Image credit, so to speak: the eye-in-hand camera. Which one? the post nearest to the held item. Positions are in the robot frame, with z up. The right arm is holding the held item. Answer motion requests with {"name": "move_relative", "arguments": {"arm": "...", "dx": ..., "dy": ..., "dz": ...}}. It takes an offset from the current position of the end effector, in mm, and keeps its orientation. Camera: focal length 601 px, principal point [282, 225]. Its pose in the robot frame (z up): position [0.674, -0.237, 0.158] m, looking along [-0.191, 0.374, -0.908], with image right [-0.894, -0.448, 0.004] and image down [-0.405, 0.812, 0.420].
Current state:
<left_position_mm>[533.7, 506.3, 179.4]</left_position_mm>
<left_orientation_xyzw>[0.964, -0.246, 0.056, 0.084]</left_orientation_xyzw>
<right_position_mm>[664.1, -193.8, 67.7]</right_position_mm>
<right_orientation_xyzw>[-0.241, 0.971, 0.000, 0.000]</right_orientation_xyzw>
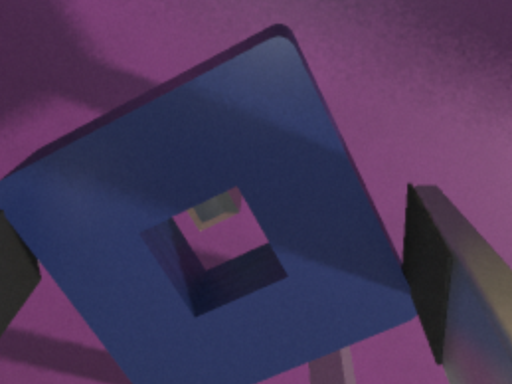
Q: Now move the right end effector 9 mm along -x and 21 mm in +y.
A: {"name": "move_relative", "arguments": {"arm": "right", "dx": -9.0, "dy": 21.0, "dz": 0.0}}

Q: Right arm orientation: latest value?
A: [-0.241, 0.971, 0.000, 0.000]
